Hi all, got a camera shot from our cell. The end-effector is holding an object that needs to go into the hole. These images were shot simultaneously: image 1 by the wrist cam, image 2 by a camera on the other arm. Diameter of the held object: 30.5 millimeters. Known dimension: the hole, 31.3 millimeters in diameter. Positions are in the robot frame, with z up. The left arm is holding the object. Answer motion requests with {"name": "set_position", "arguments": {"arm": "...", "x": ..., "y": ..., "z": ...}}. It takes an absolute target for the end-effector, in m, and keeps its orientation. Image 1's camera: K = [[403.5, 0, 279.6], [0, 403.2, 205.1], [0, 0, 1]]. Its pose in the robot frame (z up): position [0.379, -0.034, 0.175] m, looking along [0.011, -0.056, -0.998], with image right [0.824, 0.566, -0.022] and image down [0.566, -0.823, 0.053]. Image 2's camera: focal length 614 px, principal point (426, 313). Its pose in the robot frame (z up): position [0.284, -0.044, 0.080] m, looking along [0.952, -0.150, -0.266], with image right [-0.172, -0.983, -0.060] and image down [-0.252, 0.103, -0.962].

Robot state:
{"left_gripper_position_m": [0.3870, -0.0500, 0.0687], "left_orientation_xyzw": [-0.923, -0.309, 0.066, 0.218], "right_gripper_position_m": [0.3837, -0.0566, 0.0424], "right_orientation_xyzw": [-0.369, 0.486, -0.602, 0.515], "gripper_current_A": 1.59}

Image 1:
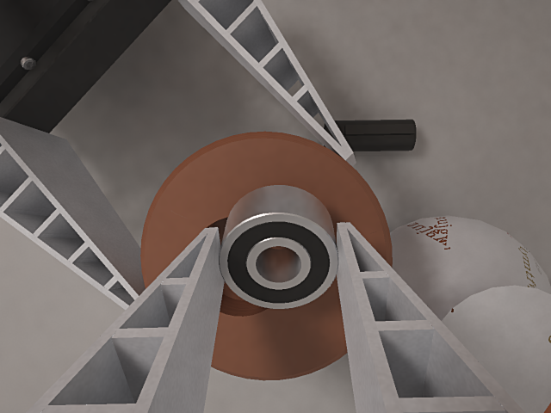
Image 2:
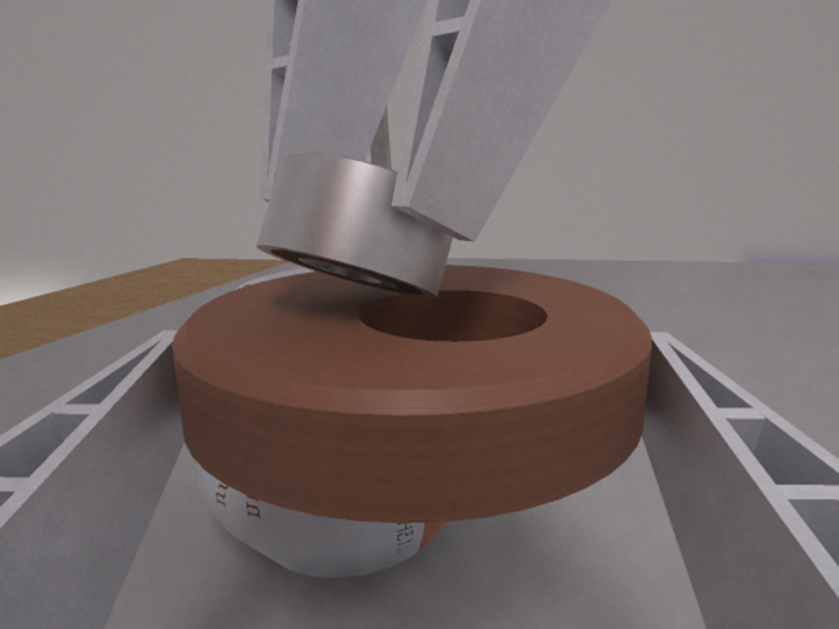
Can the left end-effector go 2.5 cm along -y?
{"name": "set_position", "arguments": {"arm": "left", "x": 0.3870, "y": -0.0750, "z": 0.0687}}

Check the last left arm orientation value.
[-0.923, -0.309, 0.066, 0.218]
